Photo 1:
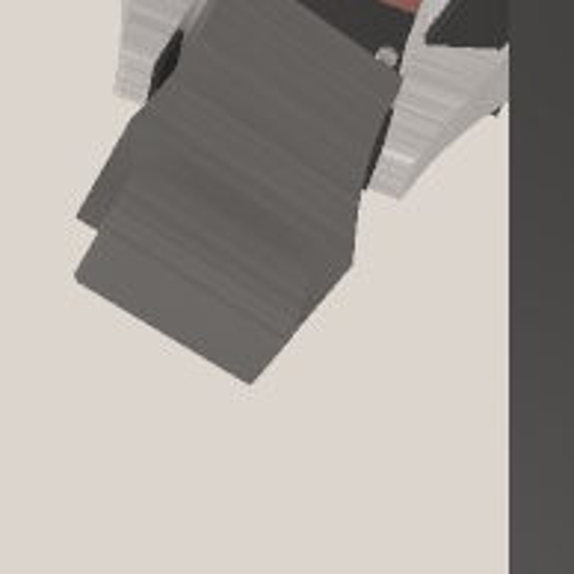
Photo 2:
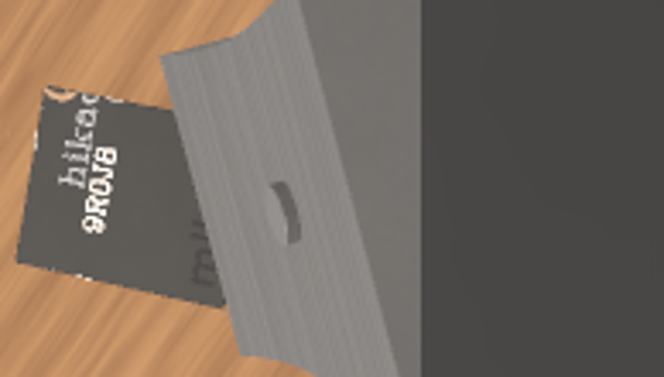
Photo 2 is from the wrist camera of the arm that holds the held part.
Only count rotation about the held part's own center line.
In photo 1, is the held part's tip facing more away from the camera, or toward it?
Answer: toward
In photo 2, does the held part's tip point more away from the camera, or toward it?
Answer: away
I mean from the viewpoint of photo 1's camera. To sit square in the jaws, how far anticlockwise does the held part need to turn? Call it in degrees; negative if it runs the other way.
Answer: 15
